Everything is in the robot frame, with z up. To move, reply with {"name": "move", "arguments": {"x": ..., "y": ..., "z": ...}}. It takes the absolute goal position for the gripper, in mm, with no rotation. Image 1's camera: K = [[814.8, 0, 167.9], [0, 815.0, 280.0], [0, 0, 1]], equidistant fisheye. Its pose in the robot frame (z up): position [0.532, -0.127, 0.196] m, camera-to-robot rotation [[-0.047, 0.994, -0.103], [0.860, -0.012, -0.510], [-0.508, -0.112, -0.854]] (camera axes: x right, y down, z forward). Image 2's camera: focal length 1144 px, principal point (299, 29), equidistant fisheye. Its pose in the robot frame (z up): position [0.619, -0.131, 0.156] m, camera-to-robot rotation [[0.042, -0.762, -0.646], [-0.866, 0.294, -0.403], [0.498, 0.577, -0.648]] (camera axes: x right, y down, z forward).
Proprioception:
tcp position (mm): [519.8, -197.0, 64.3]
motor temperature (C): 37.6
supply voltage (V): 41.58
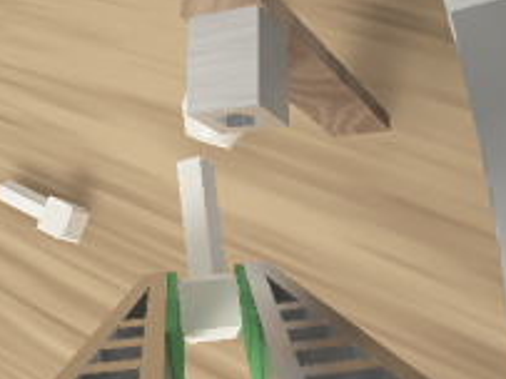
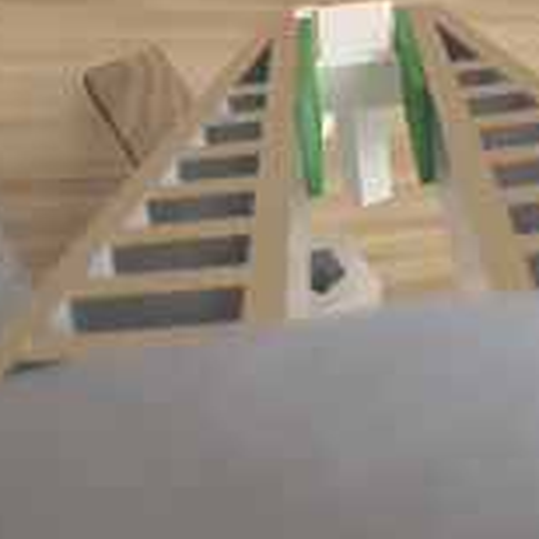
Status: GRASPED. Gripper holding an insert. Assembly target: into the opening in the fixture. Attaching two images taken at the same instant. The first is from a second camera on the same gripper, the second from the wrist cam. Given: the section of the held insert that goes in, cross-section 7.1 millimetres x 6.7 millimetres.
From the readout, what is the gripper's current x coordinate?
519.8 mm
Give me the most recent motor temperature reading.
37.6 C
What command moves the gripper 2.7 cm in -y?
{"name": "move", "arguments": {"x": 519.8, "y": -224.0, "z": 64.3}}
